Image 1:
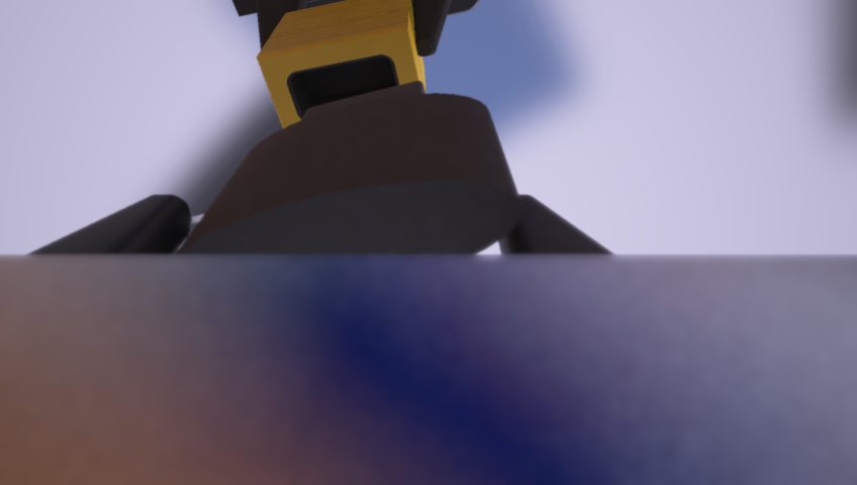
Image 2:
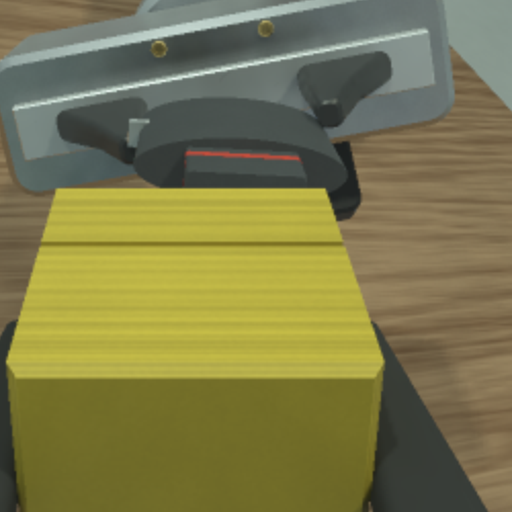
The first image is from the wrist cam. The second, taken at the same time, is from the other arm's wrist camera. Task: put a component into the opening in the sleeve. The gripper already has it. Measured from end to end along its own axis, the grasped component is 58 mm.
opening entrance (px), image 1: (344, 89)
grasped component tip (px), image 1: (370, 115)
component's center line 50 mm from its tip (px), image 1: (343, 221)
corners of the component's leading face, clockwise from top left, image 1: (309, 107), (419, 80), (430, 123), (324, 148)
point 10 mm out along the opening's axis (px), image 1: (341, 103)
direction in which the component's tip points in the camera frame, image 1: [-0.01, -0.51, 0.86]
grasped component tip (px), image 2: (245, 195)
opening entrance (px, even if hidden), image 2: (190, 261)
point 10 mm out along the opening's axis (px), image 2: (189, 232)
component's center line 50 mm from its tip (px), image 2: (233, 132)
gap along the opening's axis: 41.8 mm
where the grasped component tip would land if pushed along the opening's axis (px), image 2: (261, 303)
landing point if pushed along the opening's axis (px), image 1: (378, 53)
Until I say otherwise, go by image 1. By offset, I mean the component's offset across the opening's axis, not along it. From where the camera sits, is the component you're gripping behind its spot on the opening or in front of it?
In front
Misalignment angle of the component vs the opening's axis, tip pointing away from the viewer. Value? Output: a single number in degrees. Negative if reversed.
6
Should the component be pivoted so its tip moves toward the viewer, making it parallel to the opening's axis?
yes
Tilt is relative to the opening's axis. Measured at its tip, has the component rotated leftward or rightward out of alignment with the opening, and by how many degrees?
Rightward, 2°
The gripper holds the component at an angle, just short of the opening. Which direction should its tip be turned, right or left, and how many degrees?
Left, 2 degrees
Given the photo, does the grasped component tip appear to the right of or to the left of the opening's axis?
right
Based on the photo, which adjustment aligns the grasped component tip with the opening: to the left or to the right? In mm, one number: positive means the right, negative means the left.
-7.5
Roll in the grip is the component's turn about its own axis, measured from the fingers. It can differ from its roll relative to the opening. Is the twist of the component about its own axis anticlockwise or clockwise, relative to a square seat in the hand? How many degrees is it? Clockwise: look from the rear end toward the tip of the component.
anticlockwise, 14°
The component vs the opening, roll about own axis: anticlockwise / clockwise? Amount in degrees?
anticlockwise, 3°
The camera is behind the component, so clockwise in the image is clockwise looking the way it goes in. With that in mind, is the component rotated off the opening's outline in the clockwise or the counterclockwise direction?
It's rotated off in the counterclockwise direction.
